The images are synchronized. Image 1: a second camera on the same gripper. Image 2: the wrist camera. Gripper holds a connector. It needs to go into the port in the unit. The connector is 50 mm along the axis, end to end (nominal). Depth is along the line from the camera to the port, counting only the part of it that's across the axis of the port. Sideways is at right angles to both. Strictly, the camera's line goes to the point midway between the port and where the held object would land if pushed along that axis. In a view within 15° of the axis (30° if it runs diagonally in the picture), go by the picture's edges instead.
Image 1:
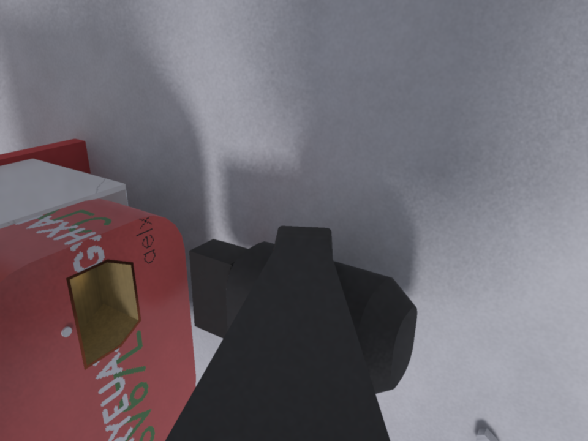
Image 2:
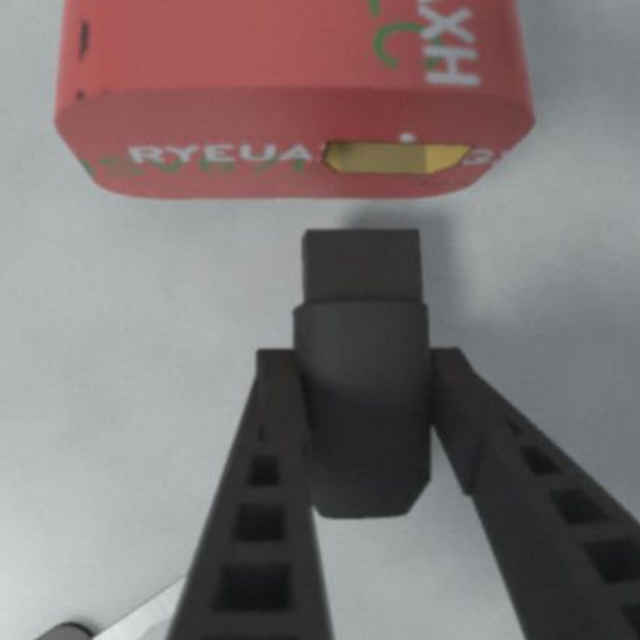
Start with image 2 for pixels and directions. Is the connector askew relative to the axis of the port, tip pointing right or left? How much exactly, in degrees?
1° left
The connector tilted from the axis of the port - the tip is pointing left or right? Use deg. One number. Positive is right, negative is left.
-1
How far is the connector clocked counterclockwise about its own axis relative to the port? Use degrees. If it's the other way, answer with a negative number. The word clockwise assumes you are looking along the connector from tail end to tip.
-1
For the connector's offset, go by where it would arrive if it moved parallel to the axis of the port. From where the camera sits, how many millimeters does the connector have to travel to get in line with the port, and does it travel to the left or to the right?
6.7 mm, to the right
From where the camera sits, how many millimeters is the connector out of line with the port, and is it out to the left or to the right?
6.7 mm, to the left
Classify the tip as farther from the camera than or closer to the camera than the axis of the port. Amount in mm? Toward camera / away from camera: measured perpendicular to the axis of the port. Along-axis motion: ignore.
23.6 mm farther
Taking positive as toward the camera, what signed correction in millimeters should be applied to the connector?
+23.6 mm
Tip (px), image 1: x=210, y=277
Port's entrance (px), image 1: x=108, y=308
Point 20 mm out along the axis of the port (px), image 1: x=175, y=340
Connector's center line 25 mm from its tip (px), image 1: x=295, y=308
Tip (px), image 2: x=356, y=236
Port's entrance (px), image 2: x=393, y=159
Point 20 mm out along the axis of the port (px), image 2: x=399, y=289
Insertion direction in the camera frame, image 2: [0.00, -1.00, 0.10]
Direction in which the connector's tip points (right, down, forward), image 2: [-0.01, -1.00, 0.10]
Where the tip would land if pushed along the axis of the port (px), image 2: x=355, y=200
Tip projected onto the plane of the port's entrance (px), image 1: x=190, y=270
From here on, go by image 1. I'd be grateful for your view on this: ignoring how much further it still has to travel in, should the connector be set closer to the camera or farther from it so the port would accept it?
closer
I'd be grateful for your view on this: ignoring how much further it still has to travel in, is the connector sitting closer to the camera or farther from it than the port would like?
farther
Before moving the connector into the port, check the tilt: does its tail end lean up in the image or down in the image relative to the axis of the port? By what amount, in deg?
0°
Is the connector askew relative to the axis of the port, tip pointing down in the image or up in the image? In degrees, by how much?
0°
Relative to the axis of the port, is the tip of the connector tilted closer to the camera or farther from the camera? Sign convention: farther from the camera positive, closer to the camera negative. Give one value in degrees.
0
